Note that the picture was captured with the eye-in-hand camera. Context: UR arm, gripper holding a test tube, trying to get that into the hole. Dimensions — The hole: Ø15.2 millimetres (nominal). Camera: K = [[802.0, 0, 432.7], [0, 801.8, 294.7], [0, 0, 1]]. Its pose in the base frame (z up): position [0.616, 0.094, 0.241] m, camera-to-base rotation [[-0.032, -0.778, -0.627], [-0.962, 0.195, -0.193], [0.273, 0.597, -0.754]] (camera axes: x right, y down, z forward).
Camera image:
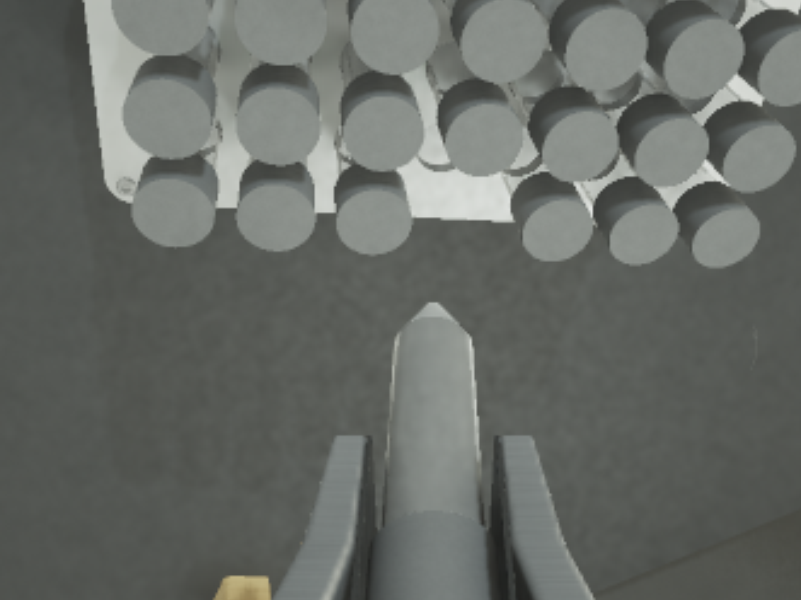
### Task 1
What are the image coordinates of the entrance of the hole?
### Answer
(442, 147)
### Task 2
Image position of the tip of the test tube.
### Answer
(433, 309)
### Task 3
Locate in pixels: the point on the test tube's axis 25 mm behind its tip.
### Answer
(433, 389)
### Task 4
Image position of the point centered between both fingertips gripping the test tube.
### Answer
(433, 487)
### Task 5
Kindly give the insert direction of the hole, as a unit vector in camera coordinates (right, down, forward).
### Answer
[-0.14, -0.60, 0.79]
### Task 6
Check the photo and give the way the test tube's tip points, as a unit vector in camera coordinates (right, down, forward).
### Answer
[0.00, -0.54, 0.84]
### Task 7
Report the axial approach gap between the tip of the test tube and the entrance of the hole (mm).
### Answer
74
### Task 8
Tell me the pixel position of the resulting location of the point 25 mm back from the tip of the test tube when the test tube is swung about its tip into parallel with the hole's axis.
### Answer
(452, 397)
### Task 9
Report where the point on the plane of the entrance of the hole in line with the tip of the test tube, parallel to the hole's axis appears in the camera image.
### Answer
(396, 142)
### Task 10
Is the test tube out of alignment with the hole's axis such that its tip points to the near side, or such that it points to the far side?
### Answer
far side
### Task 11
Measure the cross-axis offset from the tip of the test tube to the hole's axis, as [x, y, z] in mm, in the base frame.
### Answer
[-2.9, -12.6, 1.8]
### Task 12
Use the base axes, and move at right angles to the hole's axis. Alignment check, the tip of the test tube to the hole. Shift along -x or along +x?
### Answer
-x
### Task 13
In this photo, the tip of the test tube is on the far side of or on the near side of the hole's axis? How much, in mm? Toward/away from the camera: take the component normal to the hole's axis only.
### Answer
5 mm to the near side
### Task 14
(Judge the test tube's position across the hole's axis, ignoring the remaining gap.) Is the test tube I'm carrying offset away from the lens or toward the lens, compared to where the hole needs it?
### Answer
It's offset toward the lens.
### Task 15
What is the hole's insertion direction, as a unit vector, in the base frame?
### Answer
[-0.02, -0.14, -0.99]
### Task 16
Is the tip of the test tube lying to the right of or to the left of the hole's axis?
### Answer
left
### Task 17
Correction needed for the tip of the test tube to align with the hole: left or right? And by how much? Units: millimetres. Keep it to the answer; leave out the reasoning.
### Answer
12 mm right
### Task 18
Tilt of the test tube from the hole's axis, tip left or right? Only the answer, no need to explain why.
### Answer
right
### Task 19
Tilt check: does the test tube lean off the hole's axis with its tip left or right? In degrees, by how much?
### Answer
6.5 degrees right
